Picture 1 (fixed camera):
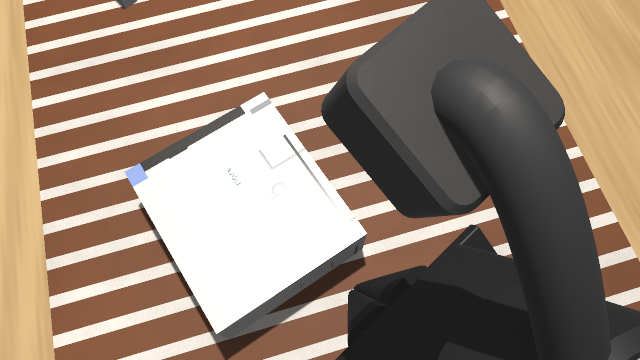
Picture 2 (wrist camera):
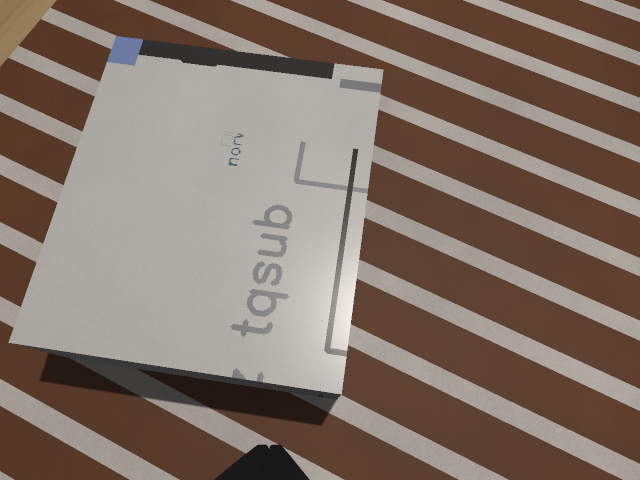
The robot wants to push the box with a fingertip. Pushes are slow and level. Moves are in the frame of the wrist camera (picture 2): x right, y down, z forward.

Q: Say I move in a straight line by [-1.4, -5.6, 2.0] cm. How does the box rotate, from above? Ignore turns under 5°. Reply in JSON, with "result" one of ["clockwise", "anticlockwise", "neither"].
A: {"result": "neither"}
